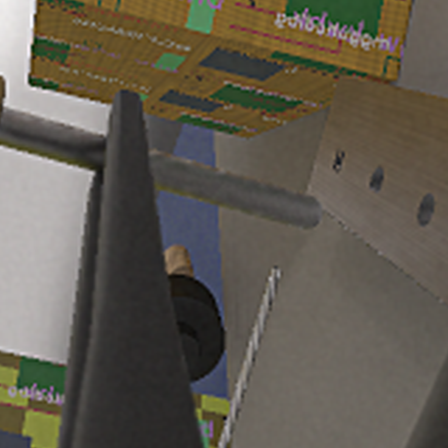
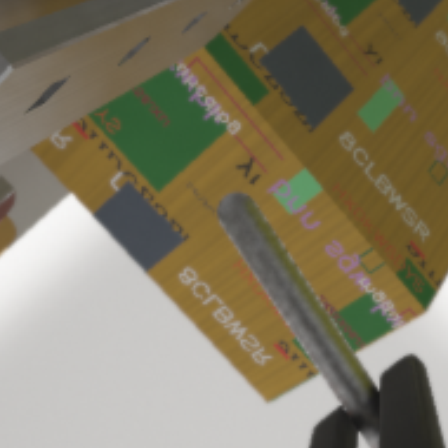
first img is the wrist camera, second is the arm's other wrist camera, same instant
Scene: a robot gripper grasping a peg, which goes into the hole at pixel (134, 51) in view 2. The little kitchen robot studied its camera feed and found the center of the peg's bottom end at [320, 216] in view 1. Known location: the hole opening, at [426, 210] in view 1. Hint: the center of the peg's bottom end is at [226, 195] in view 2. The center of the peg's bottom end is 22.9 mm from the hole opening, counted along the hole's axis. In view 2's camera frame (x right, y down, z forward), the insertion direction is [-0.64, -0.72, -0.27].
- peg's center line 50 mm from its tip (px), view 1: [19, 130]
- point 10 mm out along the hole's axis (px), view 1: [372, 197]
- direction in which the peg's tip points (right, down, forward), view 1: [0.93, 0.27, 0.26]
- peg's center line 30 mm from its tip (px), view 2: [348, 379]
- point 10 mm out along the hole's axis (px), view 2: [182, 107]
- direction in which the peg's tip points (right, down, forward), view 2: [-0.55, -0.83, -0.15]
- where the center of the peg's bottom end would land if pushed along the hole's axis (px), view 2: [105, 57]
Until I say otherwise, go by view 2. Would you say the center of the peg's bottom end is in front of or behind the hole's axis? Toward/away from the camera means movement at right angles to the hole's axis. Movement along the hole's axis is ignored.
in front
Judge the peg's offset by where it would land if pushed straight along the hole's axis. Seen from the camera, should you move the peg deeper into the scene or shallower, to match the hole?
Deeper
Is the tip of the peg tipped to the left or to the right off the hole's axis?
right
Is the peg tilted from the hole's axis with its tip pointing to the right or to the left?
right
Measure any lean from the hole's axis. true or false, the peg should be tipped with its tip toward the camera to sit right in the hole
true
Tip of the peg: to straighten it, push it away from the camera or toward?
Toward
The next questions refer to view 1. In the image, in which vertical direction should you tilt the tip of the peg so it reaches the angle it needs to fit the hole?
Up
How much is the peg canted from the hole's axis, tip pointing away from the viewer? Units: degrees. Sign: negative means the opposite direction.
11
